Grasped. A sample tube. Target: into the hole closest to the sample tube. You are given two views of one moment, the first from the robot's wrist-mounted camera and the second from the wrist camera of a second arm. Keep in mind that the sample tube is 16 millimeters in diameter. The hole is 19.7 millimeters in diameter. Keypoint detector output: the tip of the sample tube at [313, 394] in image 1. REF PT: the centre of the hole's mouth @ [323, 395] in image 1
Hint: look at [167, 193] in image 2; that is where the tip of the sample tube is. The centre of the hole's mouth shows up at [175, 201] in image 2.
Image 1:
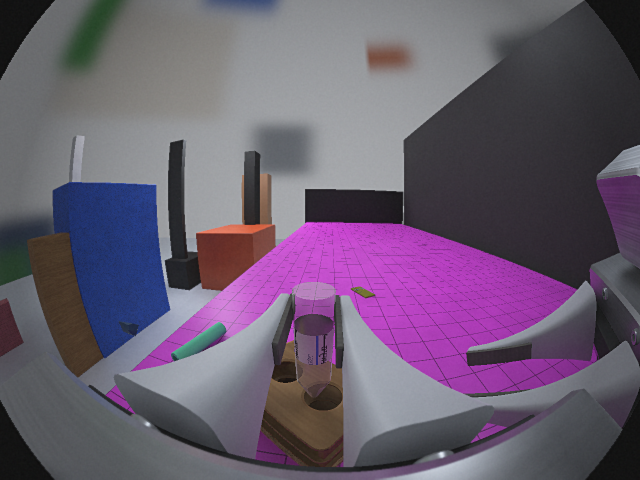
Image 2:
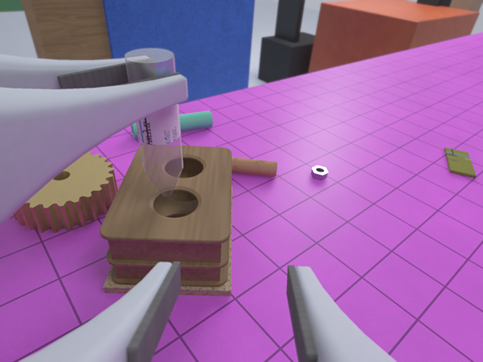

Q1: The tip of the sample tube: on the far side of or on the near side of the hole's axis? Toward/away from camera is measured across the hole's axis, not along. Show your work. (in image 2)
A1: Image 2: tip at [167, 193], hole at [175, 201]
Image 1: tip at [313, 394], hole at [323, 395]
Let g be the gap along the axis, d the offset away from image 2's camera, and s the offset to the right in image 2
s ≈ -3.6 mm
In image 2 it looks 3.7 mm out along the axis: 0.78 g + 0.63 d + 0.01 s = 3.7
In image 1 it looks -4.7 mm across the axis (right is positive): -0.88 d + 0.48 s = -4.7
Solving: g = 2.1 mm, d = 3.4 mm
Final answer: Far side
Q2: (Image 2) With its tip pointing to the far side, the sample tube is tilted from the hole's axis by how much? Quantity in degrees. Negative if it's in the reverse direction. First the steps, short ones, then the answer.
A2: Tip at [167, 193]
50 mm back along its center line: [153, 84]
If it were straight, that would be at [157, 82]
The difference has a component of 1.4 px to the near side
At about 0.99 px/mm, that's 1.4 / 0.99 = 1.4 mm
Its rear end leans asin(1.4 / 50) = 2° that way, so its tip points to the far side
Final answer: 2
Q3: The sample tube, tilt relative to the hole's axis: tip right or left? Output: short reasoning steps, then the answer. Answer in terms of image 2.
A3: Tip at [167, 193]
50 mm back along its center line: [153, 84]
If it were straight, that would be at [157, 82]
The difference has a component of 4.4 px left
At about 2.92 px/mm, that's 4.4 / 2.92 = 1.5 mm
Its rear end leans asin(1.5 / 50) = 2° that way, so its tip points right
Final answer: Right
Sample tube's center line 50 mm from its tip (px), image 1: [313, 313]
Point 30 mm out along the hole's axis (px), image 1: [324, 352]
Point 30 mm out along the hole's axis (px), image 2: [171, 141]
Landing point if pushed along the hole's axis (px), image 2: [167, 197]
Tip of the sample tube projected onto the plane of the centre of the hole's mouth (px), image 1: [313, 397]
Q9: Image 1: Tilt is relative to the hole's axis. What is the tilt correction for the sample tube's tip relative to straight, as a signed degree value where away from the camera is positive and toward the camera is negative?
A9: -2°
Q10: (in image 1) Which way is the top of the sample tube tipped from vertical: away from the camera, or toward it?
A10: toward
